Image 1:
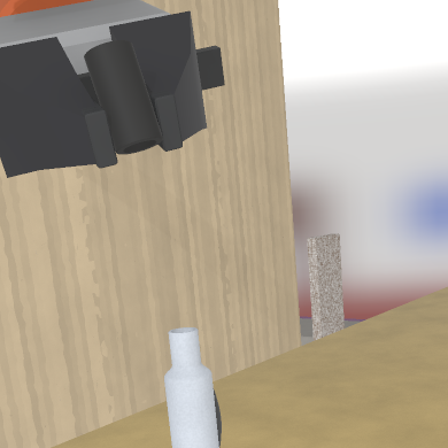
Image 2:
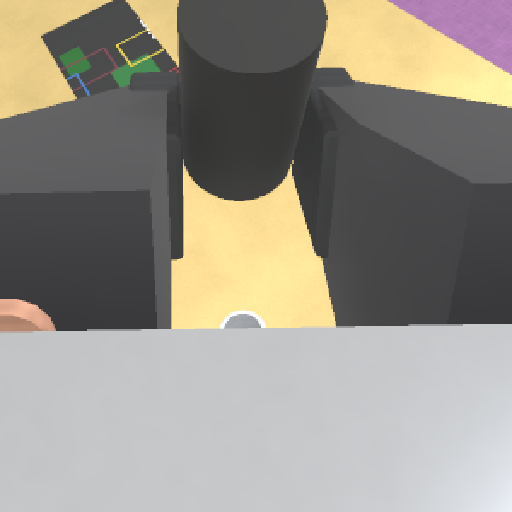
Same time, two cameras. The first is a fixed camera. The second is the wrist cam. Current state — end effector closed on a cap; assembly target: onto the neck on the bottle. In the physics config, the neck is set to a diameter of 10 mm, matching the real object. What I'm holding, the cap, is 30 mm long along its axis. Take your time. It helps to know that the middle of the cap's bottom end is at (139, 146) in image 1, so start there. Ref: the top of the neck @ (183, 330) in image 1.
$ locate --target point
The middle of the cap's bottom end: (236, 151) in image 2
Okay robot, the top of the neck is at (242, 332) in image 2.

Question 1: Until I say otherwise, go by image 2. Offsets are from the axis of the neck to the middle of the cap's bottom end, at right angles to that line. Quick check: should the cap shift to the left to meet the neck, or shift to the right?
It should shift to the left.
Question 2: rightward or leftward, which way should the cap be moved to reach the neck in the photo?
leftward
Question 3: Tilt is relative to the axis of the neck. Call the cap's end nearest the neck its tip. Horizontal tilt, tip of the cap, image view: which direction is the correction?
Right
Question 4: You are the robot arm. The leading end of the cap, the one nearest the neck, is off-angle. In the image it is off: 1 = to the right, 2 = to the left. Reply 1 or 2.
2
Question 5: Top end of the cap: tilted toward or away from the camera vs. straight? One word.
toward
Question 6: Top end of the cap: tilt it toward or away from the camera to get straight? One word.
away
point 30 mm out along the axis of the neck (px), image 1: (173, 241)
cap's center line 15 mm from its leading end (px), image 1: (124, 99)
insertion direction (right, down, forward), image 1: [0.08, 0.97, 0.23]
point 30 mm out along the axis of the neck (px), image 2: (219, 263)
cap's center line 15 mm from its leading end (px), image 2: (243, 92)
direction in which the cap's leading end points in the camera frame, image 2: [0.03, 0.55, 0.84]
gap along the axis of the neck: 60.4 mm
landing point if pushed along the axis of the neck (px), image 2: (278, 327)
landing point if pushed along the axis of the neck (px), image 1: (161, 333)
